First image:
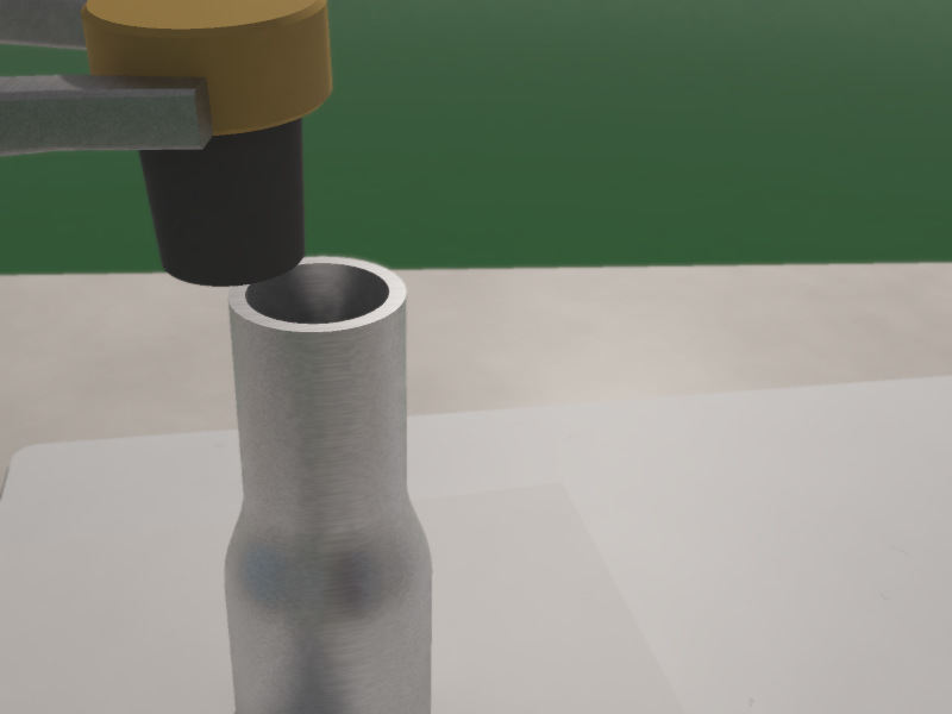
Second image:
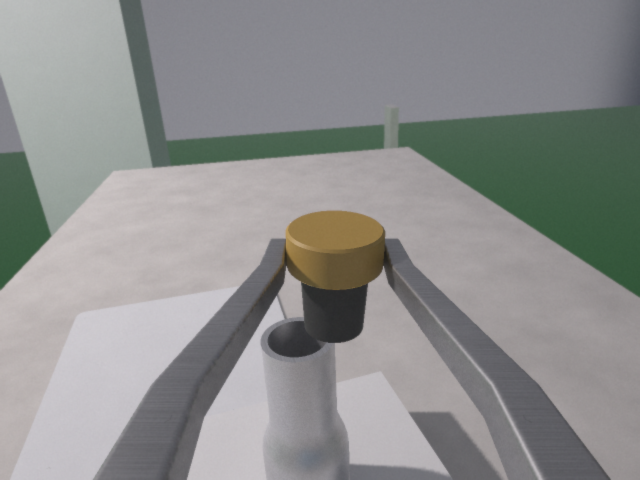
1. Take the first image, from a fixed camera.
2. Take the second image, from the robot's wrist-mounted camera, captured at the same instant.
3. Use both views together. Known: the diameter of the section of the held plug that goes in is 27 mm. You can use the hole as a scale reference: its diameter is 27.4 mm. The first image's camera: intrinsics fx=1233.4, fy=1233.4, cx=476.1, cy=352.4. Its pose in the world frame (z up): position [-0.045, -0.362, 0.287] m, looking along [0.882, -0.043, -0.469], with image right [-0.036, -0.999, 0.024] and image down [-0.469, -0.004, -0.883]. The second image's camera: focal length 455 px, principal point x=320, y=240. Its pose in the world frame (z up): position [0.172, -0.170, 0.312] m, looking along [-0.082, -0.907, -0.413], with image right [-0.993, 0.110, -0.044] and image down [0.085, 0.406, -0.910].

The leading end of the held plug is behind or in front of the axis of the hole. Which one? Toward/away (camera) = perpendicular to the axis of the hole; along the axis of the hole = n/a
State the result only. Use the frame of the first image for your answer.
in front

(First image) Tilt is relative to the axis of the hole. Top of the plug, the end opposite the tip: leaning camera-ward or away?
Camera-ward

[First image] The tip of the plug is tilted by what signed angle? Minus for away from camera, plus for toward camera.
-2°

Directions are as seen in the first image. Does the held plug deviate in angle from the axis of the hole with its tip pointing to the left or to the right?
right

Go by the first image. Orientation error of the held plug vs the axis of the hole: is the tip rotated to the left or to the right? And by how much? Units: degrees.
right, 2 degrees
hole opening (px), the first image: x=317, y=292
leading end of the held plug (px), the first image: x=233, y=254
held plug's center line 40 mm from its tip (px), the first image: x=208, y=25
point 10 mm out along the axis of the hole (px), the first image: x=315, y=243
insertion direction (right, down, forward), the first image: [-0.02, 0.88, 0.47]
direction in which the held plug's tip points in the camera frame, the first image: [0.00, 0.86, 0.51]
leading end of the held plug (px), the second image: x=333, y=324
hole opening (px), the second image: x=297, y=338
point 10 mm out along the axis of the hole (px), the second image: x=296, y=319
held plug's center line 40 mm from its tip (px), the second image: x=335, y=238
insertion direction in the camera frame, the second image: [0.04, 0.91, 0.41]
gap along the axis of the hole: 14 mm
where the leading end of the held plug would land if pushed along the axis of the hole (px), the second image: x=334, y=352
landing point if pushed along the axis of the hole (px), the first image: x=239, y=328

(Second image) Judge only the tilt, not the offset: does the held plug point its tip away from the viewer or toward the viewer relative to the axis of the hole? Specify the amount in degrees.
away, 1 degree

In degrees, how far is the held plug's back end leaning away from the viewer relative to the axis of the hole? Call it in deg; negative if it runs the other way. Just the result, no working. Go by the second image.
-1

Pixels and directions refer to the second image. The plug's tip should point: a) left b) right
b

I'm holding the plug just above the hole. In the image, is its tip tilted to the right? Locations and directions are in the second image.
No
